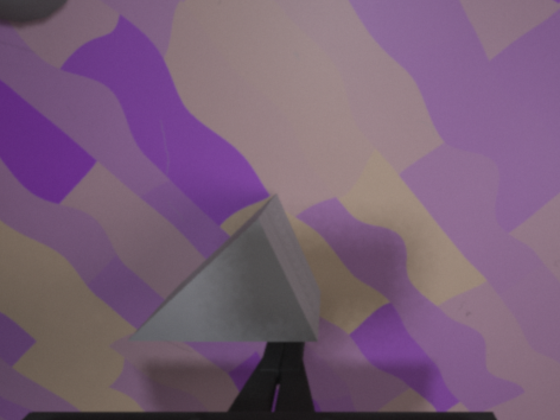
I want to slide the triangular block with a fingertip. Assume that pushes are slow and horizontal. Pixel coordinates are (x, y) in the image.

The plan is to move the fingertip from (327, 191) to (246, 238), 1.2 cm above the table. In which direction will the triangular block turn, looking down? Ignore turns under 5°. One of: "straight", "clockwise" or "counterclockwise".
counterclockwise
